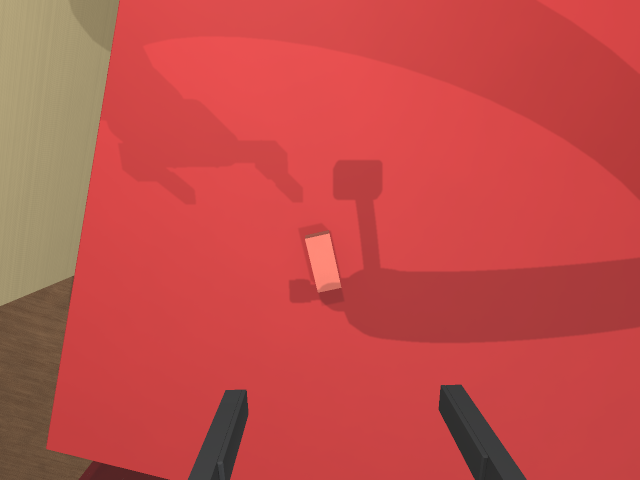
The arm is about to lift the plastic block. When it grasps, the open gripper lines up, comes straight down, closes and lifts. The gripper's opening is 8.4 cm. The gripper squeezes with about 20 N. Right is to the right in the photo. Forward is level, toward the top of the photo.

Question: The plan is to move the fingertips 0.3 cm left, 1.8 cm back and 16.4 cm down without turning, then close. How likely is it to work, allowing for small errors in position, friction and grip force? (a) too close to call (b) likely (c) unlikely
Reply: a
